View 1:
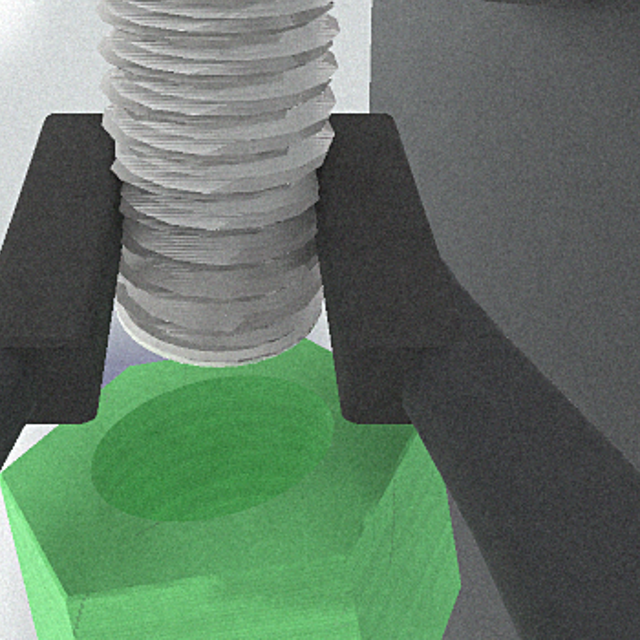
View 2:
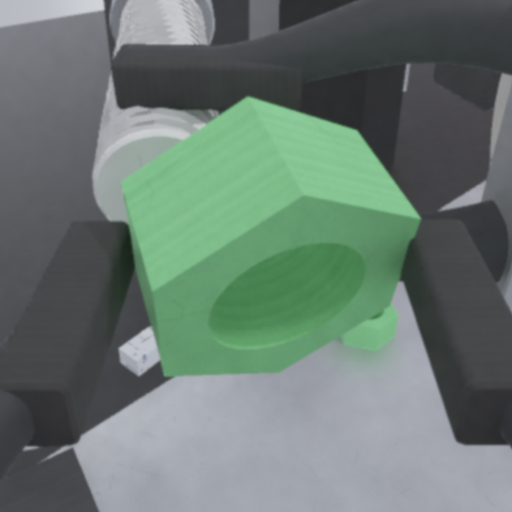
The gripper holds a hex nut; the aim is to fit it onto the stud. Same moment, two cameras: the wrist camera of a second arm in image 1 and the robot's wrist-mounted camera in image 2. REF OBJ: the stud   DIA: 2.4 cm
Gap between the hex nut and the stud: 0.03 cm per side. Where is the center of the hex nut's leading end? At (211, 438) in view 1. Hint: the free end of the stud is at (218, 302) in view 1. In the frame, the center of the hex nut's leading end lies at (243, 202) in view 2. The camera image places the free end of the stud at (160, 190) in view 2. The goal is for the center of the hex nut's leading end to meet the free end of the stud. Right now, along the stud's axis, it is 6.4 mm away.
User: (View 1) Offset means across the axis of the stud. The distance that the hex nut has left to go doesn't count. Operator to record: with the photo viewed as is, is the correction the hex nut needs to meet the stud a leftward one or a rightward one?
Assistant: Rightward
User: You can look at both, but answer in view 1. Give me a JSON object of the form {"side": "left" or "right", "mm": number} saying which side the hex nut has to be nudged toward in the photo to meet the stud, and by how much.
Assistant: {"side": "right", "mm": 0.8}
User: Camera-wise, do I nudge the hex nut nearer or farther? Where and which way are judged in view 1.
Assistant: farther
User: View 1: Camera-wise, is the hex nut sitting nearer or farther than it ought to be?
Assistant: nearer
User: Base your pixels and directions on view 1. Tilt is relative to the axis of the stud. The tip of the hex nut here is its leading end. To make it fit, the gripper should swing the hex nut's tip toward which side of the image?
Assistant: Right
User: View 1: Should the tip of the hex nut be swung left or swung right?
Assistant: It should be swung right.
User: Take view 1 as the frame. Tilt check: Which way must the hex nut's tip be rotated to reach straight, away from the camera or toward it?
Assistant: The tip must be rotated 13° toward the camera.
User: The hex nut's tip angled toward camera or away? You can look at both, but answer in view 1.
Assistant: away
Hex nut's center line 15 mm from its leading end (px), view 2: (275, 271)
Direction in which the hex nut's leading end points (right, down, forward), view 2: [-0.35, -0.67, 0.65]
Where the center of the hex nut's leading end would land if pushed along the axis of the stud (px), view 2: (239, 180)
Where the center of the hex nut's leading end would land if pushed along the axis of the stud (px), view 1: (211, 387)
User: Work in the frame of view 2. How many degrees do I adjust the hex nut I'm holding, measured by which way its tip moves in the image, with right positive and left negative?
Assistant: 13°
